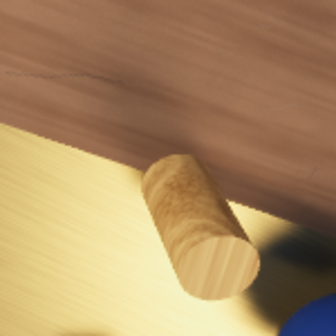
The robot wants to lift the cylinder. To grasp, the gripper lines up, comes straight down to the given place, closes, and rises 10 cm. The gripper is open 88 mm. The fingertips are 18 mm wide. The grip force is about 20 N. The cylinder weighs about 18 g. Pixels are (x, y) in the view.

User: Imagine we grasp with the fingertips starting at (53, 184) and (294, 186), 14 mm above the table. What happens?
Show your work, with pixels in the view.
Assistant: Way in: clear.
The fingers overlap it by 42 mm from their tips.
Width at the pads: 26 mm
Once gripped, the pads press on it head-on.
Weight: about 18 g
Center of mass: (195, 223), 8 mm horizontally from the middle of where it's gripped
The pads can hold that.
Answer: It's held firmly, and lifts cleanly.
